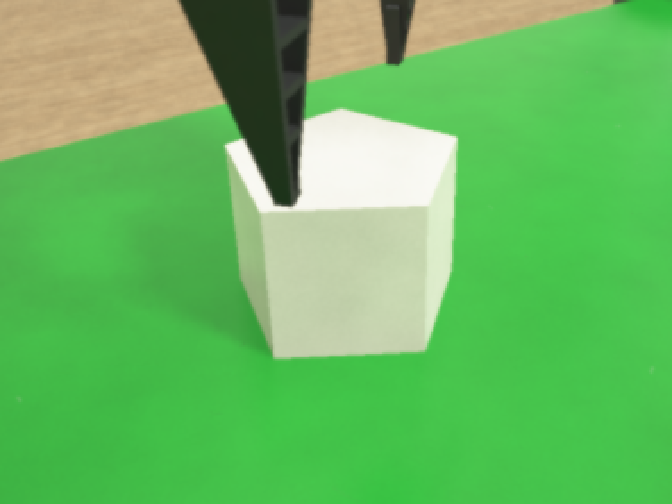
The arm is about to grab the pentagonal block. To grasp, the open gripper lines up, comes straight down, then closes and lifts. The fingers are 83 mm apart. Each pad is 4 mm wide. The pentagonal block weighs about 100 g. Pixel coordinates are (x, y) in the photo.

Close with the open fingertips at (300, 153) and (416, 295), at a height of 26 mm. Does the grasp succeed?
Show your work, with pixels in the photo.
Way in: clear.
The fingers overlap it by 17 mm from their tips.
Width at the pads: 57 mm
Once gripped, the pads press on it about 20° from head-on.
Weight: about 100 g
Center of mass: (345, 229), 2 mm horizontally from the middle of where it's gripped
The pads can hold that.
Answer: Yes.
